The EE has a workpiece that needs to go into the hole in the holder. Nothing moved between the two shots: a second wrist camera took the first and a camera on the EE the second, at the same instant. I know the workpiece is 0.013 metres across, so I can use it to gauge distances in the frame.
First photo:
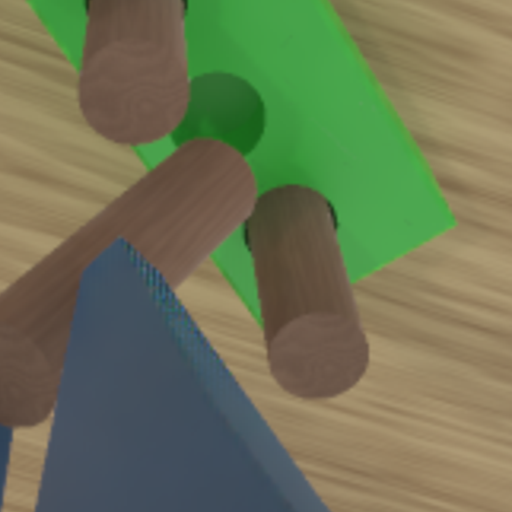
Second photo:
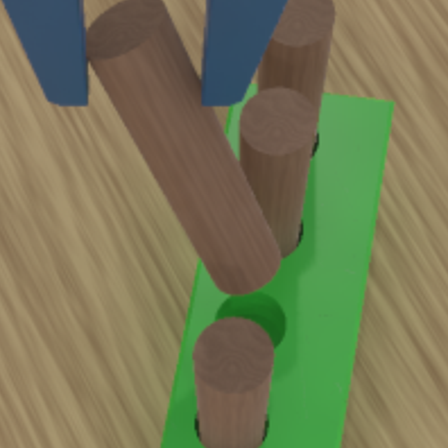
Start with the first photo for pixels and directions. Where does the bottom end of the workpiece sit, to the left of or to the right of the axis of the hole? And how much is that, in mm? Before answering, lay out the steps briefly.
Tip at [211, 184], hole at [216, 119]
Gap along the axis ≈ 24.2 mm
Pushed straight in, it lands at [204, 119]
Its miss has a component of 11.6 px to the left
Scale that way ≈ 6.78 px/mm
Offset = 11.6 / 6.78 = 1.7 mm
Answer: left, 1.7 mm
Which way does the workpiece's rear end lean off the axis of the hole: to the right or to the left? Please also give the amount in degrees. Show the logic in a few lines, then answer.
Tip at [211, 184]
50 mm back along its center line: [7, 368]
If it were straight, that would be at [232, 383]
The difference has a component of 225.5 px to the left
At about 9.85 px/mm, that's 225.5 / 9.85 = 22.9 mm
Its rear end leans asin(22.9 / 50) = 27° that way, so its tip points to the right
Answer: left, 27 degrees
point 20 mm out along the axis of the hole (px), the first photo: [223, 171]
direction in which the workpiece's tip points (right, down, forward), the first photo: [0.46, -0.44, 0.77]
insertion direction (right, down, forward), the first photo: [0.00, -0.46, 0.89]
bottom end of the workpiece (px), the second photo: [246, 266]
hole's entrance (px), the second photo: [250, 324]
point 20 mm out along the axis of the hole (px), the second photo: [252, 282]
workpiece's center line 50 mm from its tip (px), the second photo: [126, 33]
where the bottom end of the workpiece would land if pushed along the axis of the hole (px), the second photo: [243, 318]
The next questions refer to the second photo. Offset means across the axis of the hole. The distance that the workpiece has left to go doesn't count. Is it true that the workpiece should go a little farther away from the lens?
No
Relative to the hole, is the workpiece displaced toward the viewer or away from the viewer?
Away from the viewer
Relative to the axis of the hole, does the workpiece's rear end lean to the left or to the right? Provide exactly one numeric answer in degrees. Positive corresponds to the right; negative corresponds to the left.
-22
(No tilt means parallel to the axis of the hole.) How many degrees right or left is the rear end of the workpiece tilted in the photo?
22° left.
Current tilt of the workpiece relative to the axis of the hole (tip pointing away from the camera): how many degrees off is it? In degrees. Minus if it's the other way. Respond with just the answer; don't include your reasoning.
-17
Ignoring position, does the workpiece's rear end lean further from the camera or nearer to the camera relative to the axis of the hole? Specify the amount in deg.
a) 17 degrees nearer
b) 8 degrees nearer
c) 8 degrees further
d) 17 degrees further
d
